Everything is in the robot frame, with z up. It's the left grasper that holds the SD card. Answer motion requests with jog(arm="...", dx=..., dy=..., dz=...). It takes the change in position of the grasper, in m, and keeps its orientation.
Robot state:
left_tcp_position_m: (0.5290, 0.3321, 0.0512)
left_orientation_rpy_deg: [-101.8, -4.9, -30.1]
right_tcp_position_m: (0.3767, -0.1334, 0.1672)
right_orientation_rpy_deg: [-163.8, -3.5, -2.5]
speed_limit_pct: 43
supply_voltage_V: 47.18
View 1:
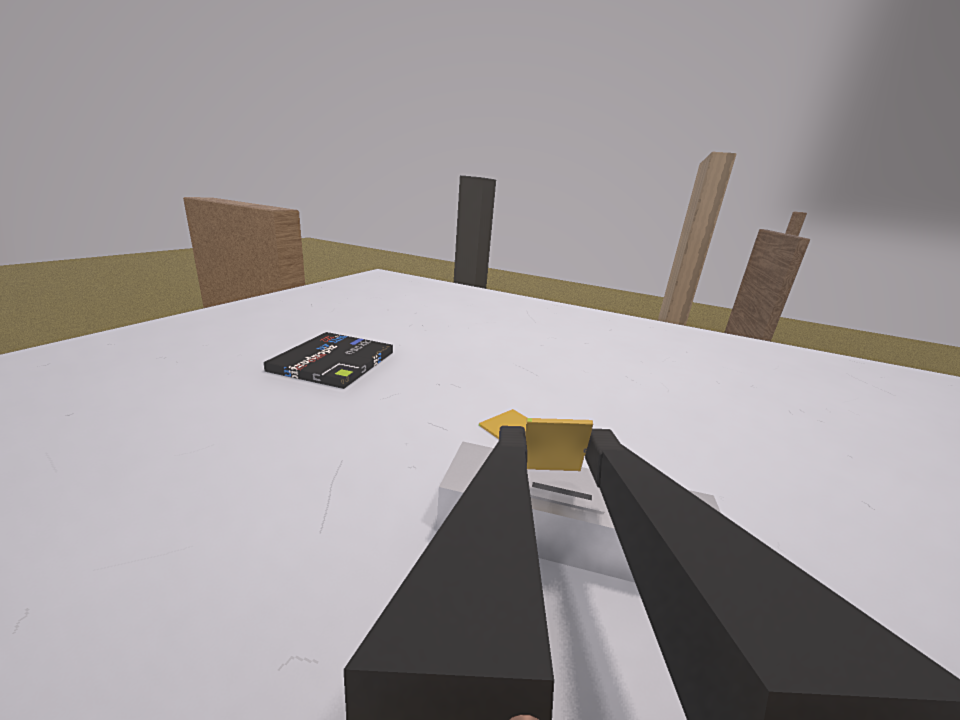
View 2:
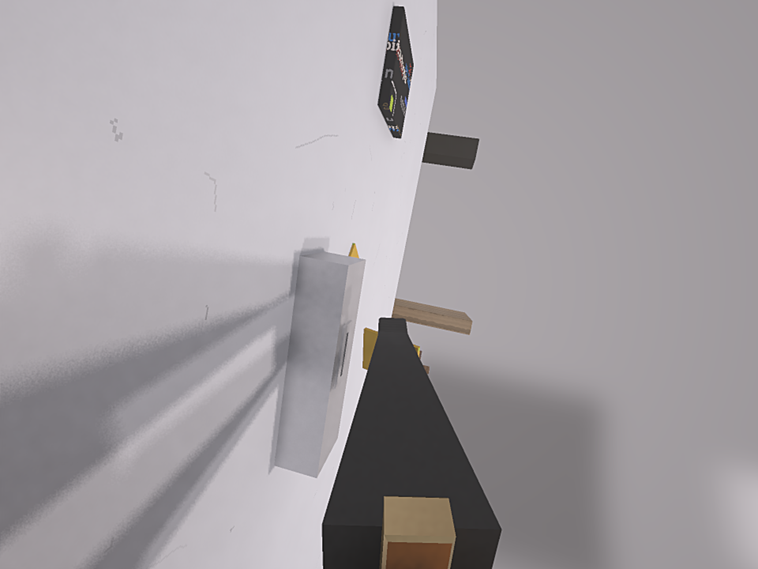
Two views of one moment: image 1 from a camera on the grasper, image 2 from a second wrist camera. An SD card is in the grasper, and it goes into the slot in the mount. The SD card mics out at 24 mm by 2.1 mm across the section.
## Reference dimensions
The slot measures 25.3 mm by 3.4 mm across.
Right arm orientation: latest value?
[-163.8, -3.5, -2.5]
